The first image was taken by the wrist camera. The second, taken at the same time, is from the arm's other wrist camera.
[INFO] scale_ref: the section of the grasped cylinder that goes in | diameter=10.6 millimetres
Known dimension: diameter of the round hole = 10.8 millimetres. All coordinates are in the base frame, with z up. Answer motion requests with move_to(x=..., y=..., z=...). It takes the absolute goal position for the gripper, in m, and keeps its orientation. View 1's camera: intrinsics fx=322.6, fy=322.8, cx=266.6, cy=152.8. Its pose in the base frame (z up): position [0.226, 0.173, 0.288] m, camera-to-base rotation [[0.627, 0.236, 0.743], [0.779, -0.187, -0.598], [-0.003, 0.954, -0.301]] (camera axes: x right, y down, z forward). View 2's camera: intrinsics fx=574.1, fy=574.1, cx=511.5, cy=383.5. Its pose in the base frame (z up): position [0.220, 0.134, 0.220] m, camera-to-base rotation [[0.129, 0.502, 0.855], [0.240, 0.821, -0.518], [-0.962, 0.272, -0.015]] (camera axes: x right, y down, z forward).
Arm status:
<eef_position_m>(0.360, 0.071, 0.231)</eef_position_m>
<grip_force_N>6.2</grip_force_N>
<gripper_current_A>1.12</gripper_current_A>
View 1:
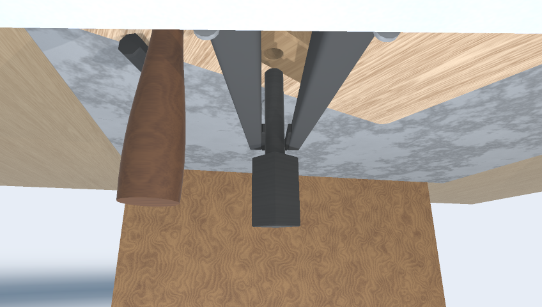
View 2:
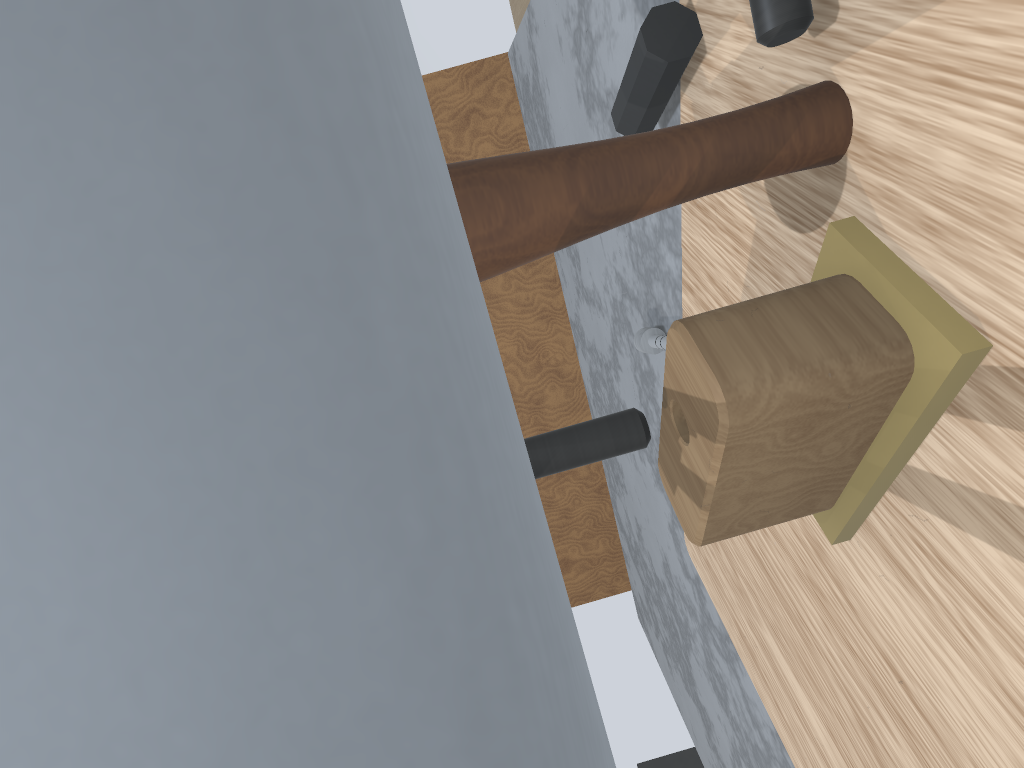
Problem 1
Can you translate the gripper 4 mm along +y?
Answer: move_to(x=0.360, y=0.075, z=0.231)
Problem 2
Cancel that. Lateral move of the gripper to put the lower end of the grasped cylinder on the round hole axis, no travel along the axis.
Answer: move_to(x=0.355, y=0.075, z=0.231)
